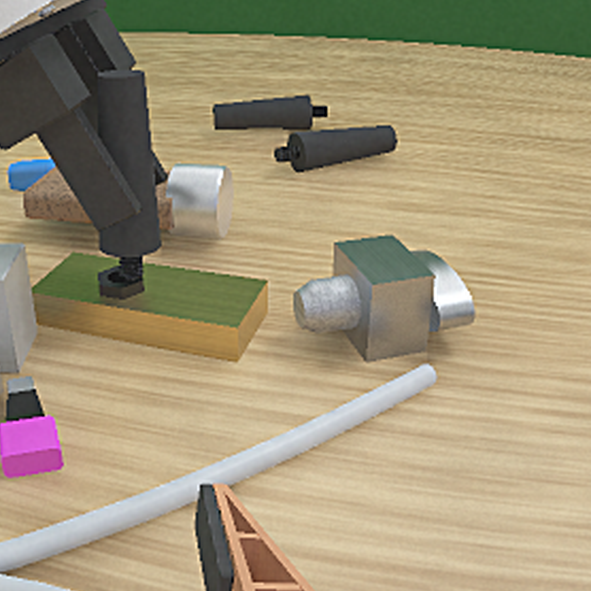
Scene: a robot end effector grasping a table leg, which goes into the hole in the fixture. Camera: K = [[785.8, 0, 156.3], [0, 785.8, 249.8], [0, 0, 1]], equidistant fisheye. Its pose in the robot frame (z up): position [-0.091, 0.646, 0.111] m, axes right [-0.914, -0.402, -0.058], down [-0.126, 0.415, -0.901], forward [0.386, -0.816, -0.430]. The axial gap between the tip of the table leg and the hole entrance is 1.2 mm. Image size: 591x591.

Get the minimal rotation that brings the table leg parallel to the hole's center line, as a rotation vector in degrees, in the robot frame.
[-3, 0, 0]
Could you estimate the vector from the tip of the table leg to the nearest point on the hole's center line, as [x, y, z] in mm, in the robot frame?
[4.2, 0.3, 0.0]
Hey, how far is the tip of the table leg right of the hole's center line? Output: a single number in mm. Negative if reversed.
4
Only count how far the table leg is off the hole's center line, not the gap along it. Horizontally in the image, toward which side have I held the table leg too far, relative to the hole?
The right.
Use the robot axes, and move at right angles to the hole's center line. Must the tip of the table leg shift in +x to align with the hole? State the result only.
yes
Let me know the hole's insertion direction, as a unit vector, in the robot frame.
[0.00, 0.00, -1.00]
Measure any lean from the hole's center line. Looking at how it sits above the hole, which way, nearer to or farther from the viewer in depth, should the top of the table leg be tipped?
Toward the viewer
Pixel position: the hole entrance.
(120, 276)
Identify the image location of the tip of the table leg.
(131, 274)
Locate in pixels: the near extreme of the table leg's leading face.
(132, 279)
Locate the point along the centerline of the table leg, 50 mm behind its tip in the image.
(123, 127)
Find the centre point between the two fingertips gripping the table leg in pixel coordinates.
(134, 204)
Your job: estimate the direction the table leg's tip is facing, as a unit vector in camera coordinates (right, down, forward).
[0.04, 0.92, 0.38]
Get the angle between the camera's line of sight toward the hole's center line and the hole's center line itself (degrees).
63°
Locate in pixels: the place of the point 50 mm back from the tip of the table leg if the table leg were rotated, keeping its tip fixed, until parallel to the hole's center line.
(120, 130)
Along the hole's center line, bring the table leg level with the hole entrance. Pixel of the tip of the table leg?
(131, 278)
